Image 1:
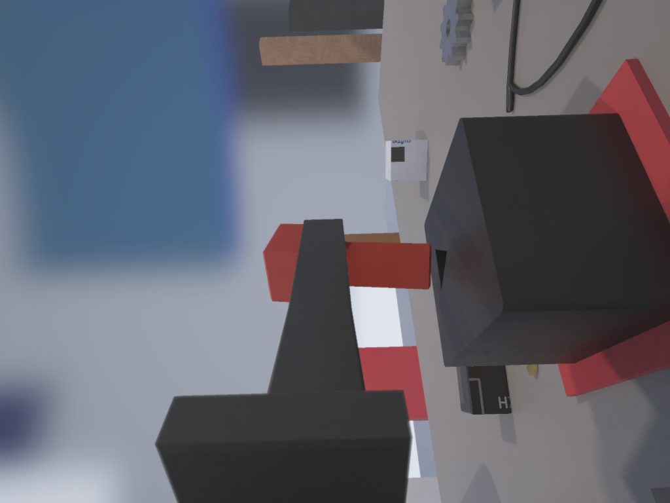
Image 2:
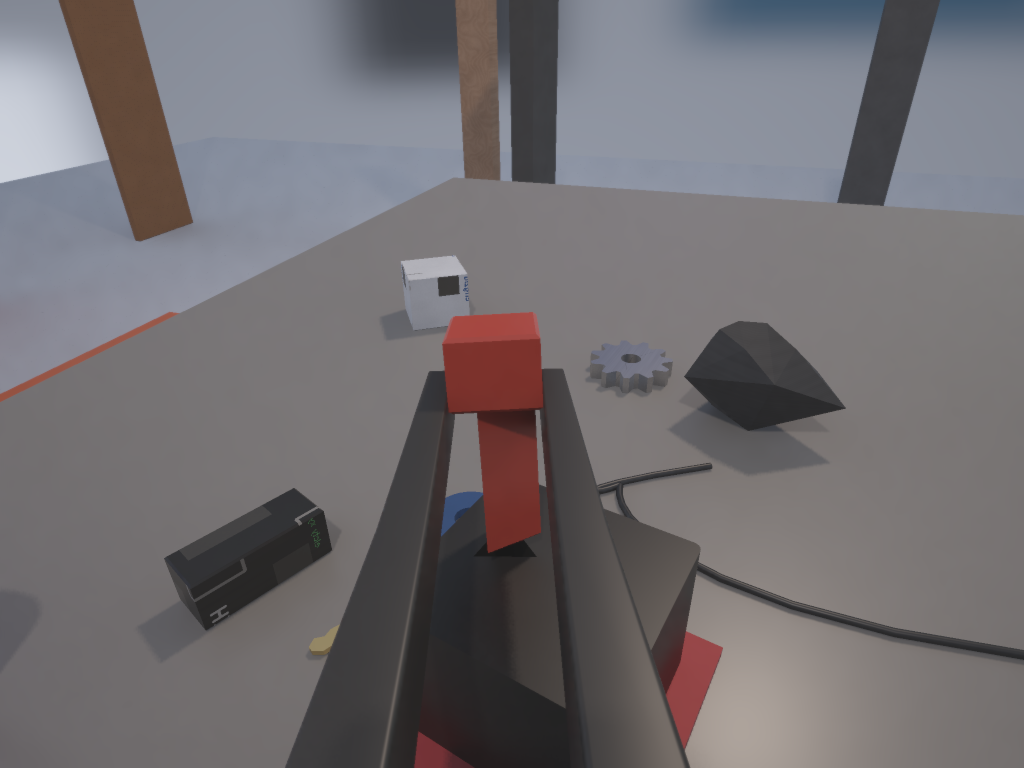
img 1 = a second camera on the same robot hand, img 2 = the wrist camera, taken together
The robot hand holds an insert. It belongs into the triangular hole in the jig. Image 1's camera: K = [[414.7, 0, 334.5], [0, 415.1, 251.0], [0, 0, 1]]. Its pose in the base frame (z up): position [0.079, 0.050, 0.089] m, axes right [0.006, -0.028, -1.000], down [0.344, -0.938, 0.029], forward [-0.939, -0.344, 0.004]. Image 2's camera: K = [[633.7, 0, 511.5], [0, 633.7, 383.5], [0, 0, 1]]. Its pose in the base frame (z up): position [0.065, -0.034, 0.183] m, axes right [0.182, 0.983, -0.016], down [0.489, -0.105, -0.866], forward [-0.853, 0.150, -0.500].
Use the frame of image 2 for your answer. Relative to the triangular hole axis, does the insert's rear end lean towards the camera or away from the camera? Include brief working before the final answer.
Tip at (506, 536)
50 mm back along its center line: (495, 375)
If it were straight, that would be at (502, 388)
The difference has a component of 16.2 px away from the camera
At about 1.92 px/mm, that's 16.2 / 1.92 = 8.4 mm
Its rear end leans asin(8.4 / 50) = 10° that way, so its tip points towards the camera
Final answer: away
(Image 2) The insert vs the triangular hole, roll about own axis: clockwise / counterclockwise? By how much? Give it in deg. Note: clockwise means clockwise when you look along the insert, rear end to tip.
counterclockwise, 33°
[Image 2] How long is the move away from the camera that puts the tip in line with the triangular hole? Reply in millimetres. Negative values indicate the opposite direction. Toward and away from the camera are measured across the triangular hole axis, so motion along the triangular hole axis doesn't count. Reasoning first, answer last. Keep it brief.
Image 2: tip at (506, 536), triangular hole at (506, 543)
Image 1: tip at (430, 266), triangular hole at (441, 263)
Let g be the gap along the axis, d the offset away from image 2's camera, and s the offset to the right in image 2
s ≈ 0.2 mm
In image 2 it looks 2.0 mm out along the axis: 0.72 g + 0.7 d = 2.0
In image 1 it looks 4.0 mm out along the axis: 0.97 g + 0.21 d - 0.13 s = 4.0
Solving: g = 4.5 mm, d = -1.8 mm
Final answer: 1.8
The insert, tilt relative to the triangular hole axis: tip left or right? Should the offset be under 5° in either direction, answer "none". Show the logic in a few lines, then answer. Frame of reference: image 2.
Tip at (506, 536)
50 mm back along its center line: (495, 375)
If it were straight, that would be at (502, 388)
The difference has a component of 6.4 px left
At about 3.87 px/mm, that's 6.4 / 3.87 = 1.7 mm
Its rear end leans asin(1.7 / 50) = 2° that way, so its tip points right
Final answer: none
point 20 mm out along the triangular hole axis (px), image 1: (390, 265)
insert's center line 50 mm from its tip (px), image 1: (306, 262)
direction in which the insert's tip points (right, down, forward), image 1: [0.99, 0.02, -0.17]
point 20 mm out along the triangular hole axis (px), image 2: (504, 491)
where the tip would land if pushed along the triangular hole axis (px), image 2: (506, 548)
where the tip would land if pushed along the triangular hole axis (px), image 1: (442, 265)
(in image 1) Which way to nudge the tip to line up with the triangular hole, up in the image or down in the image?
up
